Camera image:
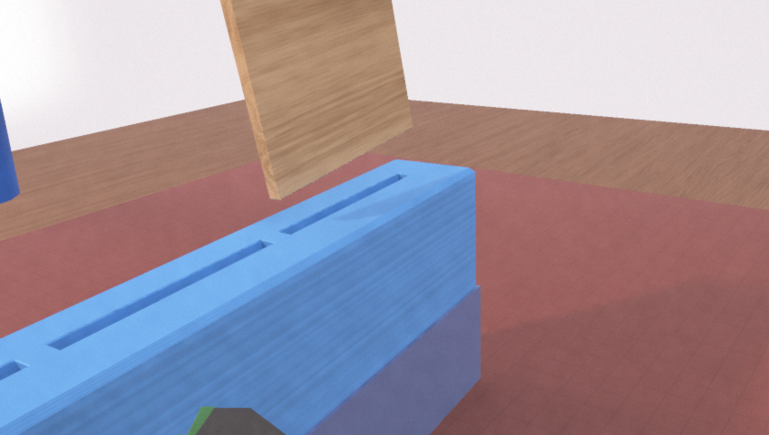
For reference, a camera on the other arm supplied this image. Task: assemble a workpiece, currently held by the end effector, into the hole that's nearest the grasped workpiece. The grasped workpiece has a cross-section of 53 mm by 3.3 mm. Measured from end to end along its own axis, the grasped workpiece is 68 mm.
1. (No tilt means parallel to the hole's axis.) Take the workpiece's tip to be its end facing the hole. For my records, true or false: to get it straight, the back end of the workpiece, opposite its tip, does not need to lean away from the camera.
False
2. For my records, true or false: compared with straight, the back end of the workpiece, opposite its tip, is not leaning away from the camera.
True
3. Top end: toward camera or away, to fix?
away
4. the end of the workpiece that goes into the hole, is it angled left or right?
right
